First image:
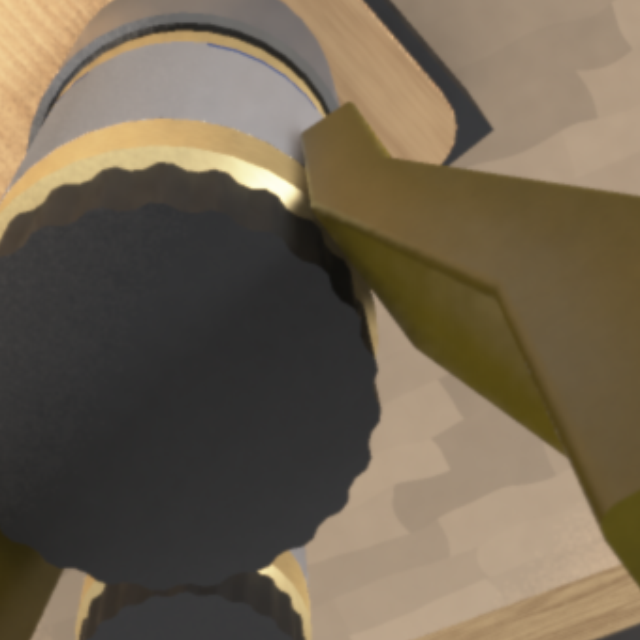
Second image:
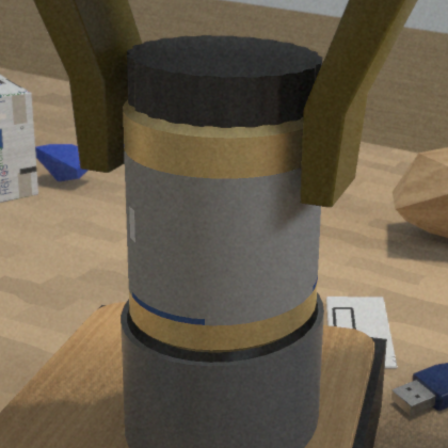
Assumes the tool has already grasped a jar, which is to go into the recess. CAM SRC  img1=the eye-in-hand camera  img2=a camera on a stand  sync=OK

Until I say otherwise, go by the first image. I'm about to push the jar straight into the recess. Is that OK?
Yes. It's lined up and straight, so guide it straight in.
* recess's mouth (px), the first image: (189, 173)
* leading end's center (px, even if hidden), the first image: (189, 175)
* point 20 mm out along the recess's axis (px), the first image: (183, 218)
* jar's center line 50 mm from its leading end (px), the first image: (170, 313)
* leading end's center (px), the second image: (225, 305)
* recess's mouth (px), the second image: (225, 308)
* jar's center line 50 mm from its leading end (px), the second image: (226, 137)
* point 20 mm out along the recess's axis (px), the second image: (225, 244)
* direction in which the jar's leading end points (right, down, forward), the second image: [-0.08, 0.95, 0.31]
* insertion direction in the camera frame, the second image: [-0.08, 0.95, 0.31]
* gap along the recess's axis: 1.1 mm
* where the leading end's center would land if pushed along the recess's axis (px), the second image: (225, 308)
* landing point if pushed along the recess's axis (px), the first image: (189, 173)
